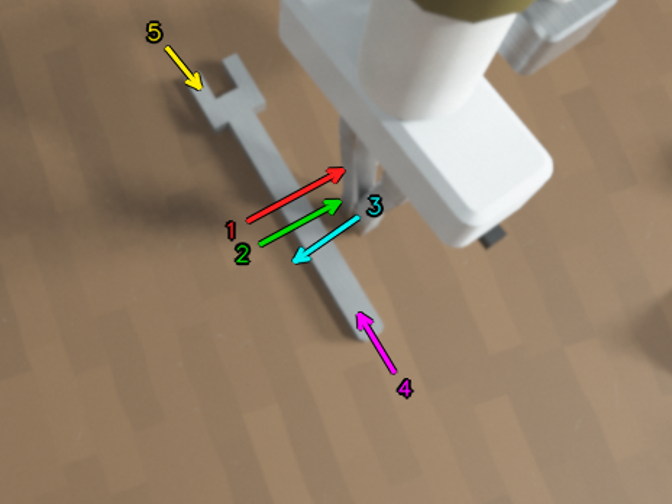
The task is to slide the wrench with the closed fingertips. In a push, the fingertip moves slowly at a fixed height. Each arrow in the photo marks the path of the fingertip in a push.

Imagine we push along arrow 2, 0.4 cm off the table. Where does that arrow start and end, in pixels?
From (261, 244) to (338, 202)

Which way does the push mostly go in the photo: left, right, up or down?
right

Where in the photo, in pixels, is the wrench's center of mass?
(281, 186)

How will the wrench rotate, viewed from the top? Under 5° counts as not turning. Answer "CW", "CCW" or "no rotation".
CCW
